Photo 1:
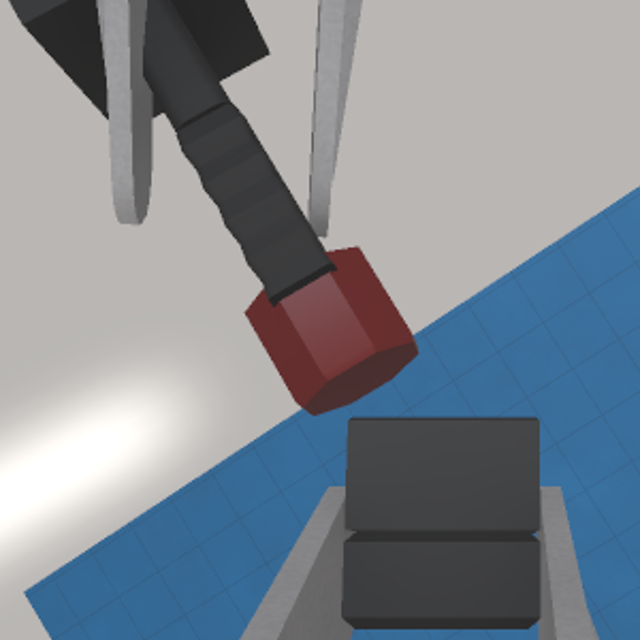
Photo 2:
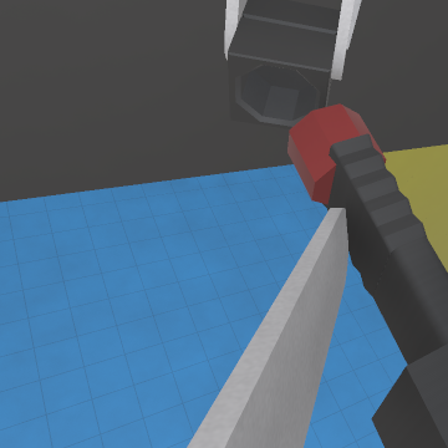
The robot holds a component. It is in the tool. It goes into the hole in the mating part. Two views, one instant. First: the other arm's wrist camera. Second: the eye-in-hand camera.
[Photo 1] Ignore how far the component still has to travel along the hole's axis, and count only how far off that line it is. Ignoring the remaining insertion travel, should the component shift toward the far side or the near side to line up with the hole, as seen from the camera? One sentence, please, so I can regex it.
It should shift toward the near side.

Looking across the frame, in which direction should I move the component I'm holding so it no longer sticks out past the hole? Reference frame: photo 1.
To the right.

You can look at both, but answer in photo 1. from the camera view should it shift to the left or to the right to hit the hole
to the right

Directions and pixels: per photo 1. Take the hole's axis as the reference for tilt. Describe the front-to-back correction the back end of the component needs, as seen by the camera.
Leaning toward the camera

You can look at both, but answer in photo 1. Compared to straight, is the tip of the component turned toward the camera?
Yes

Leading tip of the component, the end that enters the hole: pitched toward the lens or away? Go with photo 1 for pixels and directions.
Toward the lens

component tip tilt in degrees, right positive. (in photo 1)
31
